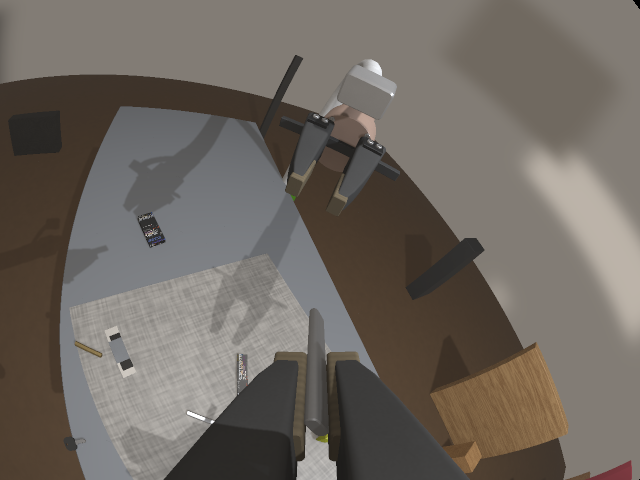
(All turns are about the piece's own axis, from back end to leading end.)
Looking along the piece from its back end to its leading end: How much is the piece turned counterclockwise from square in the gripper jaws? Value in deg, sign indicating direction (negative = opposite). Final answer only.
26
